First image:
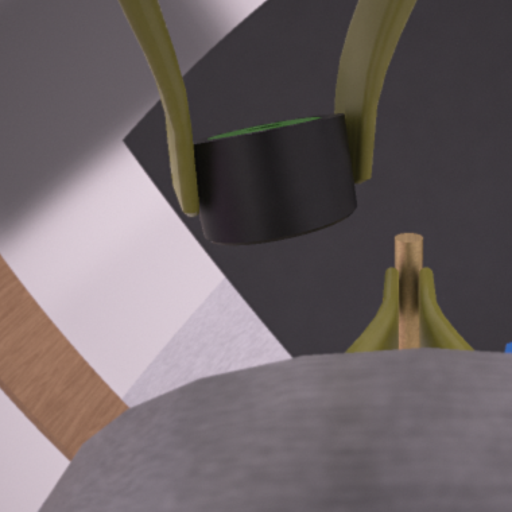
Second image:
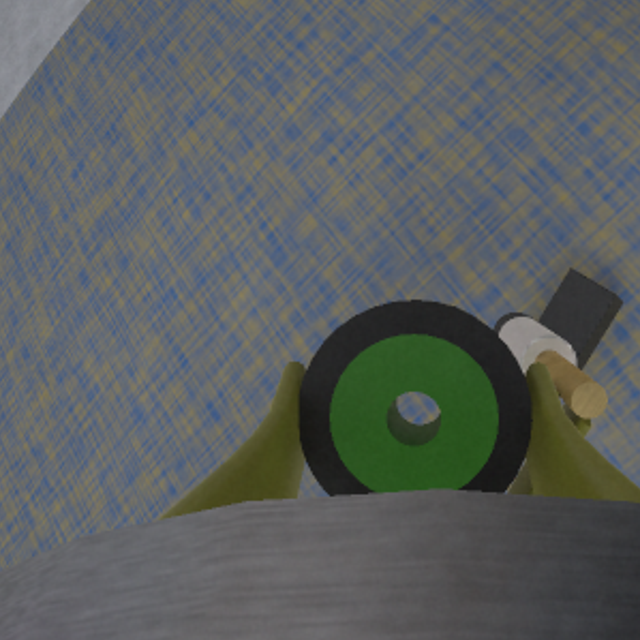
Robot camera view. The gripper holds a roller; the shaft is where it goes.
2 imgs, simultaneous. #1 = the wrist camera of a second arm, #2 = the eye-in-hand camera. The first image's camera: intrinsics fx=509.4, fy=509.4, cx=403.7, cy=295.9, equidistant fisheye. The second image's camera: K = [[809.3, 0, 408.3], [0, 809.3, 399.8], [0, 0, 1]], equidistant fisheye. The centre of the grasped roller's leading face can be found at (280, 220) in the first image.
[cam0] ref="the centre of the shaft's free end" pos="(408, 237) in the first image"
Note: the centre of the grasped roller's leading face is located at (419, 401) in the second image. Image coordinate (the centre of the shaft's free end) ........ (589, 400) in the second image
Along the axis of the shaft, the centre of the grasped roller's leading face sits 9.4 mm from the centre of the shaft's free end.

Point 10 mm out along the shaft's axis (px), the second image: (603, 412)
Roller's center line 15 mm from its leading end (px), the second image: (415, 414)
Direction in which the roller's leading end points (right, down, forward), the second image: [0.06, -0.12, 0.99]
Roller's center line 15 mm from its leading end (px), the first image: (268, 151)
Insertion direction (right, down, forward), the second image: [-0.02, -0.21, 0.98]
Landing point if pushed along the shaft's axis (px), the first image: (284, 260)
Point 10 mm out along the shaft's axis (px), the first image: (409, 198)
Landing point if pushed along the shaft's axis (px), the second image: (418, 390)

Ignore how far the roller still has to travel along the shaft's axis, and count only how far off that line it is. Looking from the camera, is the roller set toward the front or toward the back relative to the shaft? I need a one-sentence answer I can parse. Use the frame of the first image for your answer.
It is set toward the front.

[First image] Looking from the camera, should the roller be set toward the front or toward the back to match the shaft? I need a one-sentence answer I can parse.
It should be set toward the back.

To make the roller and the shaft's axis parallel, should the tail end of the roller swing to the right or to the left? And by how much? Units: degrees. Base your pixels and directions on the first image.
6 degrees right

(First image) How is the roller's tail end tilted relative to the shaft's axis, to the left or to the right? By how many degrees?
6 degrees left

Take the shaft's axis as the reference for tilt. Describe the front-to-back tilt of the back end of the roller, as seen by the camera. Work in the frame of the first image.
Leaning away from the camera

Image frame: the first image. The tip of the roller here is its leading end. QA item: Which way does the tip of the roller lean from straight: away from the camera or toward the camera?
The tip leans 3° toward the camera.
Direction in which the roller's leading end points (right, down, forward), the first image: [0.11, 0.91, 0.40]

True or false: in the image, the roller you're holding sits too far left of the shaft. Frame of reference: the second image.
True

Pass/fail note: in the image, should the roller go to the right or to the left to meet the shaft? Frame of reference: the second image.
To the right
